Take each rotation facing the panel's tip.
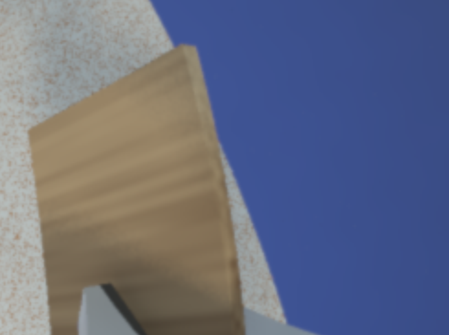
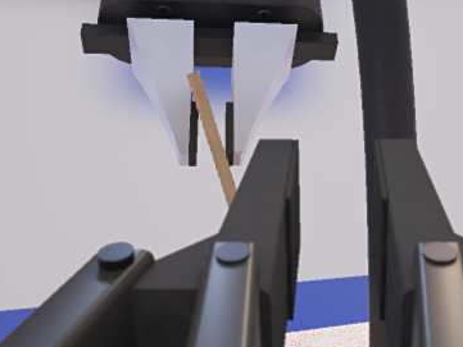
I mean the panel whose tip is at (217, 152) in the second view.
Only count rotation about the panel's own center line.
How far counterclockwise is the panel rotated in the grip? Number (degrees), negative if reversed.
19
